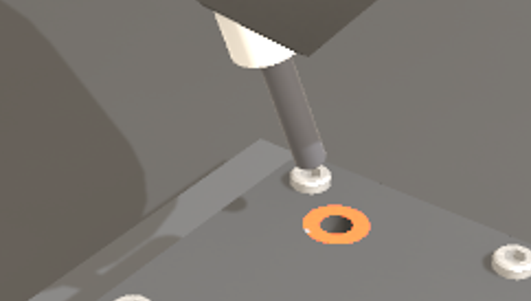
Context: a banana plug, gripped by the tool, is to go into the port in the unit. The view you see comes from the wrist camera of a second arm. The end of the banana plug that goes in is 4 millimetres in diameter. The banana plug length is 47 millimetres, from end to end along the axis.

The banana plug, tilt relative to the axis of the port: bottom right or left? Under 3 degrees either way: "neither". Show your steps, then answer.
Bottom at (312, 163)
10 mm back along its center line: (288, 98)
If it were straight, that would be at (314, 92)
The difference has a component of 25.3 px left
At about 8.36 px/mm, that's 25.3 / 8.36 = 3.0 mm
Its back end leans asin(3.0 / 10) = 17° that way, so its bottom points right
Final answer: Right
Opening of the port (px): (336, 224)
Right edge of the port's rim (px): (353, 225)
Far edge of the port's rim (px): (336, 215)
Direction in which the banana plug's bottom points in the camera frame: [0.27, 0.74, 0.62]
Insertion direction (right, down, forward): [-0.03, 0.81, 0.58]
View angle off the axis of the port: 55 degrees
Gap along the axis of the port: 9.3 mm
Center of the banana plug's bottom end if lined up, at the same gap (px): (339, 163)
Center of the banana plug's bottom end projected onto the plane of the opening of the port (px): (309, 224)
